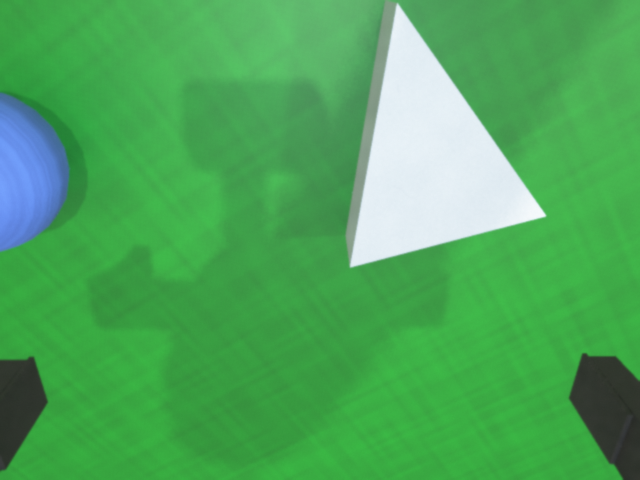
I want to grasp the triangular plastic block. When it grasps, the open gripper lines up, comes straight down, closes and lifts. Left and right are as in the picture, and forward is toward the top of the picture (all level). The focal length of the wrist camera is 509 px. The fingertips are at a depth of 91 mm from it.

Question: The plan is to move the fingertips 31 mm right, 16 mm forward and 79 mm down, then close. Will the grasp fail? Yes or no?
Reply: No

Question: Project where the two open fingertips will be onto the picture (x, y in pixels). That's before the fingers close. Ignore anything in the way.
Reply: (254, 155) and (566, 156)

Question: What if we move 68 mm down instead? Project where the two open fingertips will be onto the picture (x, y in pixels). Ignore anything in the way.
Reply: (150, 219) and (469, 219)

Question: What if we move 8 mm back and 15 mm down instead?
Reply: (85, 360) and (532, 357)
